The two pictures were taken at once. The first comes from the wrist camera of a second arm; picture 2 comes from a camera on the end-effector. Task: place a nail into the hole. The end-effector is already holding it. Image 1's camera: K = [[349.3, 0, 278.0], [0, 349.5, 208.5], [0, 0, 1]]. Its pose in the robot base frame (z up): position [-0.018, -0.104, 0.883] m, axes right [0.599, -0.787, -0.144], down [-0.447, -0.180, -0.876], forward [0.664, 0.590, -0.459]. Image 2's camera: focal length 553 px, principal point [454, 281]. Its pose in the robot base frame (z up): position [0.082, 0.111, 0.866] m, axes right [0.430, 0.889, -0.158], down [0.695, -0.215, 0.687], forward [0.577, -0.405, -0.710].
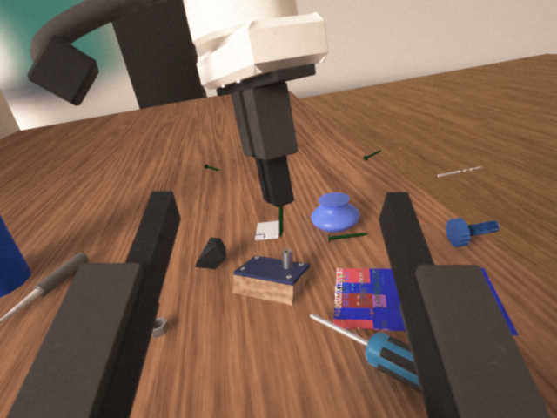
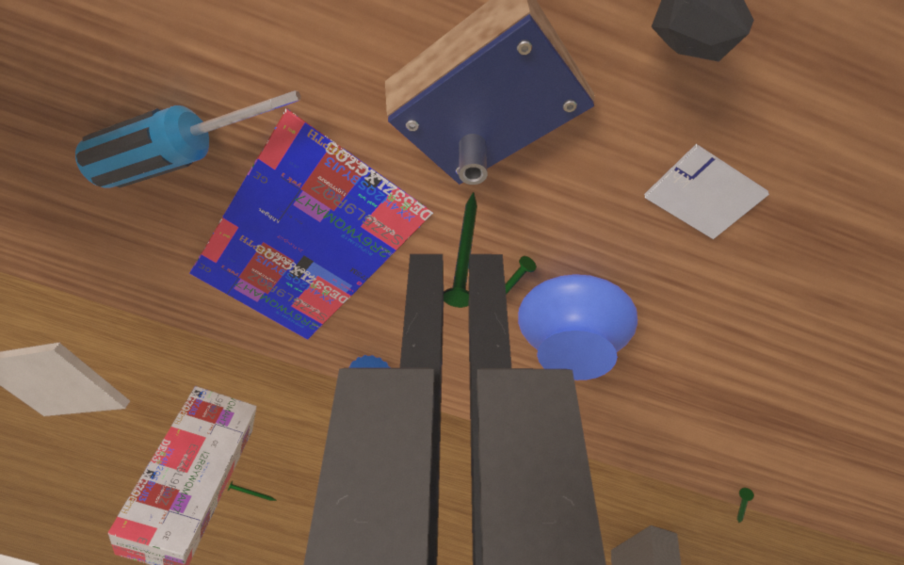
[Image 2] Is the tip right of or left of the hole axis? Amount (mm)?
0.0 mm

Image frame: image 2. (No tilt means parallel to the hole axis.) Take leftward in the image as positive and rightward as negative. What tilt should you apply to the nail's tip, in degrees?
7°

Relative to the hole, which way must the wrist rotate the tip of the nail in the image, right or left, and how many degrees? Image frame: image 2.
Left, 7 degrees

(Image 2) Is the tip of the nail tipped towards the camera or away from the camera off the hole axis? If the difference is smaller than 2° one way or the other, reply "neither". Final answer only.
neither

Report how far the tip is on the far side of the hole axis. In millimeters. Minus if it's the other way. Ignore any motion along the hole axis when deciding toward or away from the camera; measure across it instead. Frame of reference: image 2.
-5.2
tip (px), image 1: [281, 237]
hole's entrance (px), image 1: [287, 251]
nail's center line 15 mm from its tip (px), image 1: [281, 220]
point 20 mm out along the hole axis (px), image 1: [286, 228]
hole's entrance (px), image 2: [473, 174]
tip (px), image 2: [473, 192]
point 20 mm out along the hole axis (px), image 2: [474, 222]
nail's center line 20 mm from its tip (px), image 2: [465, 245]
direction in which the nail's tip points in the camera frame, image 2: [0.13, -0.81, 0.58]
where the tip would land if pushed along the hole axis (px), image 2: [472, 161]
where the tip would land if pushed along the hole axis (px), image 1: [281, 252]
